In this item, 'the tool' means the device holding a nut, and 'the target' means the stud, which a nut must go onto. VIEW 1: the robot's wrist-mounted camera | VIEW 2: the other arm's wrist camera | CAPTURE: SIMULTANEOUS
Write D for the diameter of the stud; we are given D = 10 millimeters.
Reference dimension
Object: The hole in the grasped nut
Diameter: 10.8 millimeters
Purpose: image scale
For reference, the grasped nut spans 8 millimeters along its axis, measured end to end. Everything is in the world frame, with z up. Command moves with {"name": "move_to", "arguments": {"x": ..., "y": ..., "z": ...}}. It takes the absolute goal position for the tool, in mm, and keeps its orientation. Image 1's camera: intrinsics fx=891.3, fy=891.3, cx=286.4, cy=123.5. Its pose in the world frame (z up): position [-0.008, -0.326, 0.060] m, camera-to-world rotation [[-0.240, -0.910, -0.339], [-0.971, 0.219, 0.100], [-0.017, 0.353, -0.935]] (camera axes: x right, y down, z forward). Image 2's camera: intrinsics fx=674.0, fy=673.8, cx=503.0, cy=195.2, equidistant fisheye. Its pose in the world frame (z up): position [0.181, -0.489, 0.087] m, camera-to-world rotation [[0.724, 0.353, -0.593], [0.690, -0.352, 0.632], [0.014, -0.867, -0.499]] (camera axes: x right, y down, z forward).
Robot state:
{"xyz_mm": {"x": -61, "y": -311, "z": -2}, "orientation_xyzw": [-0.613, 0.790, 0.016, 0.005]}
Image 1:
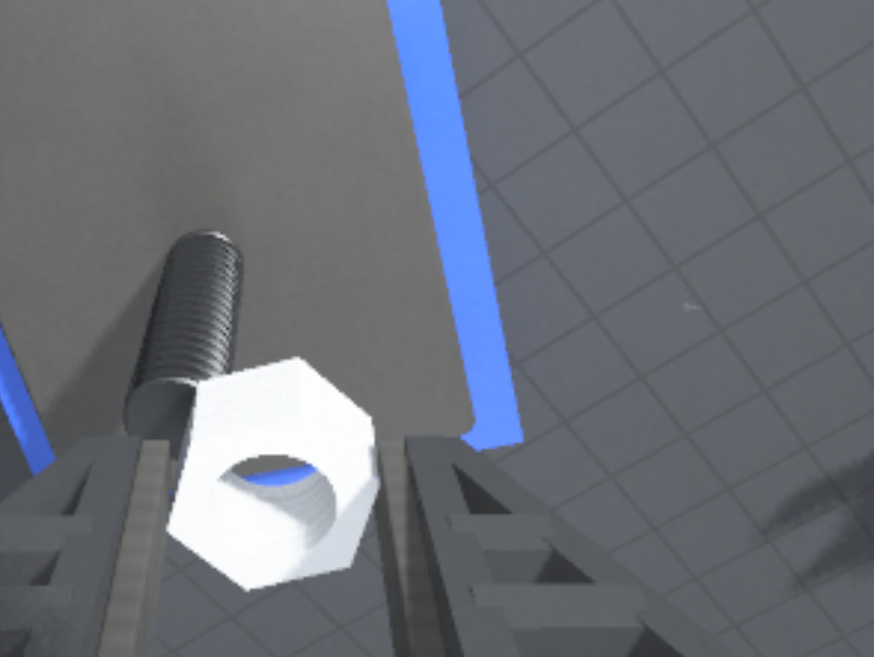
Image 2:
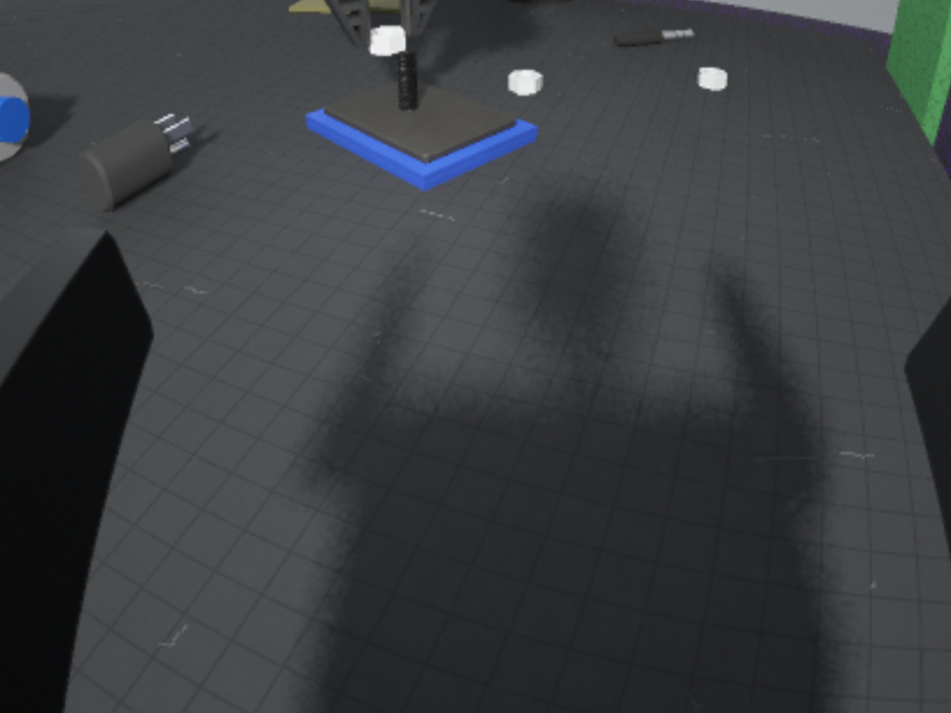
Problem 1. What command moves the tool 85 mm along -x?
{"name": "move_to", "arguments": {"x": -146, "y": -311, "z": -2}}
